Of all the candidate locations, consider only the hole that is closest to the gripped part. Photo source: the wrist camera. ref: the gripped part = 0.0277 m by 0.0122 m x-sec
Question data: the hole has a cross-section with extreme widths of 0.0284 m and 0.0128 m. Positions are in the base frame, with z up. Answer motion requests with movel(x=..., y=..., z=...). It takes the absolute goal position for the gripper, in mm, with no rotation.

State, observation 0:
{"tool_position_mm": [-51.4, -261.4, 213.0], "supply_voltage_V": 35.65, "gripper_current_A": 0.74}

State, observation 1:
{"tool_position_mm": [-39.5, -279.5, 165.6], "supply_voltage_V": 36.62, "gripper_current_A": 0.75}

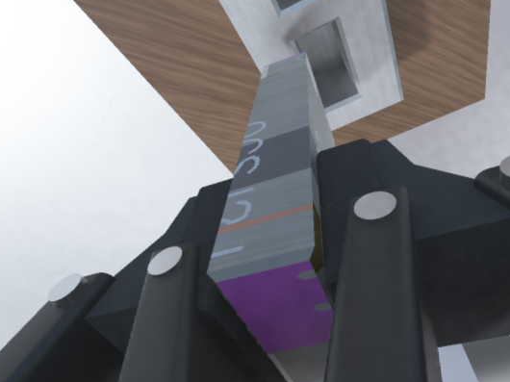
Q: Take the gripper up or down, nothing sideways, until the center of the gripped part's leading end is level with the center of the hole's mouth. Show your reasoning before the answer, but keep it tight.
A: Now at [-39.5, -279.5, 165.6]
Move by [0.0, 0.0, -12.3]
x: -39.5 + 0.0 = -39.5
y: -279.5 + 0.0 = -279.5
z: 165.6 - 12.3 = 153.3
=> movel(x=-39.5, y=-279.5, z=153.3)
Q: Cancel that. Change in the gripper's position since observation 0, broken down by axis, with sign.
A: [11.9, -18.1, -47.4]
